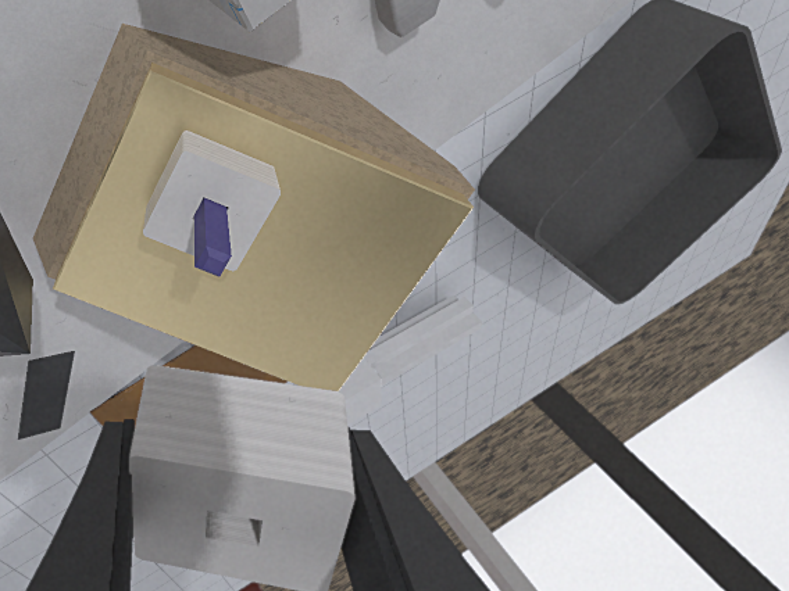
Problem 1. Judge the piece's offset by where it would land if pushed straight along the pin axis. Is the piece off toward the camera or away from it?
toward
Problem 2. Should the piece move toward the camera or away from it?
away
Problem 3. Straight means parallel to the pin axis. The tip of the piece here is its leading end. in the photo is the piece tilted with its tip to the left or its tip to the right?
right
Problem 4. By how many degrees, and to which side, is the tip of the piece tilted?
7.0° to the right
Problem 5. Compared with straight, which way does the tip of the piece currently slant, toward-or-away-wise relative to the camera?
Toward the camera
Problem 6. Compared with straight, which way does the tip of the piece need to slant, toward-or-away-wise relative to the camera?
Away from the camera
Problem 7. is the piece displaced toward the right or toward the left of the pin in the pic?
toward the right
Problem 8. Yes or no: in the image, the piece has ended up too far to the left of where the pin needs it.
No
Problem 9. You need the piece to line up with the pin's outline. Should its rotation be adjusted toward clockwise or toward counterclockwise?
It should be adjusted toward clockwise.
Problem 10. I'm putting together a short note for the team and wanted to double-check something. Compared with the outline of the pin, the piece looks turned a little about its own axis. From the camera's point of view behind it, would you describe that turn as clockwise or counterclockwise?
Counterclockwise
